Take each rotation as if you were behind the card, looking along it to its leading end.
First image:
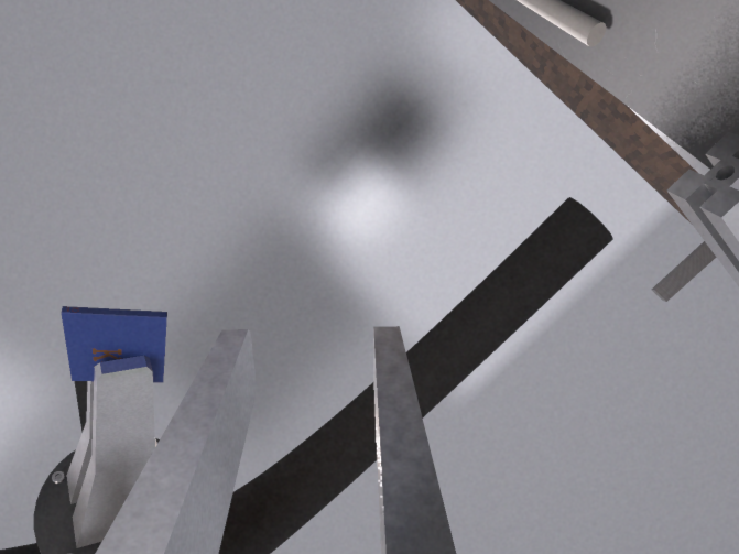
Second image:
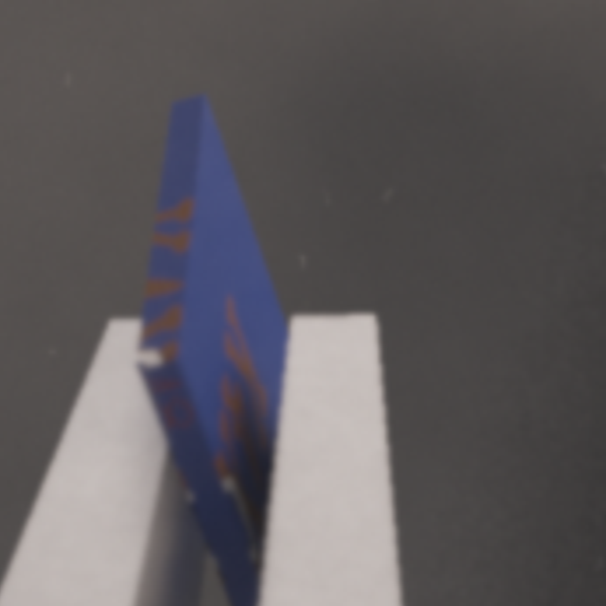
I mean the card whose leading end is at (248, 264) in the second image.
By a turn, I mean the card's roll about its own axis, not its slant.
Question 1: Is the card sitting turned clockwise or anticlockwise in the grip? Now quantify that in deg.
Anticlockwise, 14.4°
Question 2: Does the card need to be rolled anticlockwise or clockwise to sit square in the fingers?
Clockwise
